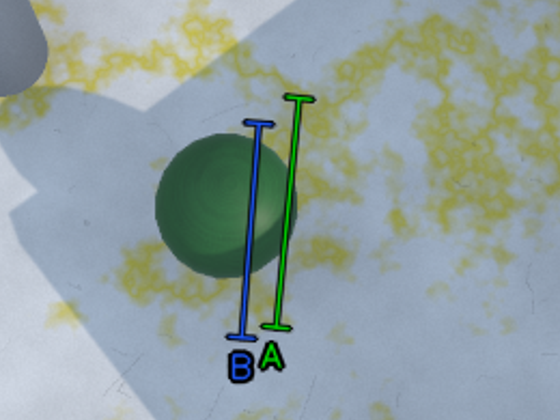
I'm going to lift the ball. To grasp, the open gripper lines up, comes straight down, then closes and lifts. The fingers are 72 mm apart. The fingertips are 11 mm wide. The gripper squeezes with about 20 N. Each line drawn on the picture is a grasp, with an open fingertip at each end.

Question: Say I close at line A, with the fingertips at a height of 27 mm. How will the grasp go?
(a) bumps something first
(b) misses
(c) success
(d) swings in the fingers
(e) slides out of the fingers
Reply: e
